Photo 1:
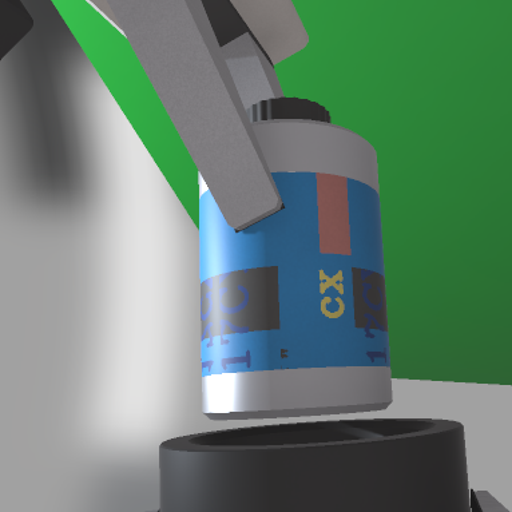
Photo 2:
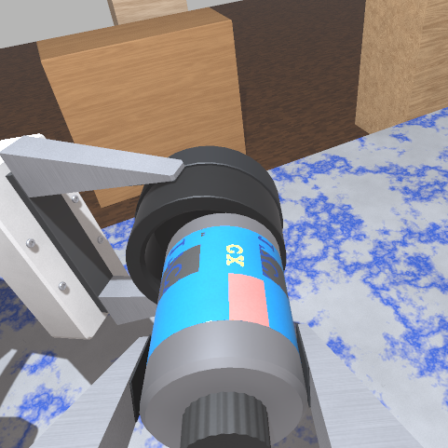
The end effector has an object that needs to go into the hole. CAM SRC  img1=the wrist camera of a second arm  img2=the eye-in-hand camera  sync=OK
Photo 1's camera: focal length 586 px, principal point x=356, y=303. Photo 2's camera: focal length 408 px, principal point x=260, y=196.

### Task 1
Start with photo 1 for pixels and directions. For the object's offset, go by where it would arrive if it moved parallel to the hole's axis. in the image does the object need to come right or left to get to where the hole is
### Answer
right
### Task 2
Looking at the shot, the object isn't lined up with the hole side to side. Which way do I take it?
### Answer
Right
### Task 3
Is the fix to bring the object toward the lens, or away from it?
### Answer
Toward the lens, 10.2 mm.
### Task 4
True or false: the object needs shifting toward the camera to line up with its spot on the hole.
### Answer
True
